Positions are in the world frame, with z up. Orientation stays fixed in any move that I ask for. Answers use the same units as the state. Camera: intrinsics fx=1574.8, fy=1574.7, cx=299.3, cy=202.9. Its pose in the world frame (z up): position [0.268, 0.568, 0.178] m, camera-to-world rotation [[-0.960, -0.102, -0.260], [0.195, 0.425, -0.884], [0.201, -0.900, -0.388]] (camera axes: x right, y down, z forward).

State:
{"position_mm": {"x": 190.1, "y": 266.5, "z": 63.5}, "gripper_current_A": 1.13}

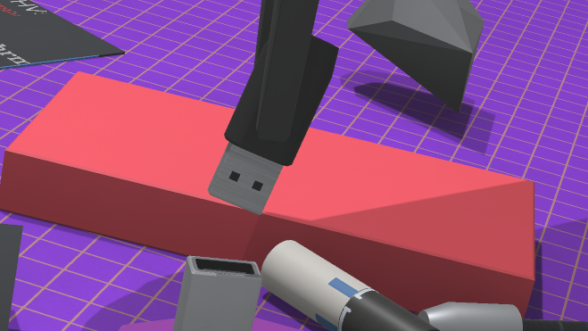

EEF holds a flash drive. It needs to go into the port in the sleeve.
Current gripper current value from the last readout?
1.13 A
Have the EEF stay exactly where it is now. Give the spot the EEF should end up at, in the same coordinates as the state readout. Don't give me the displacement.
{"x": 190.1, "y": 266.5, "z": 63.5}
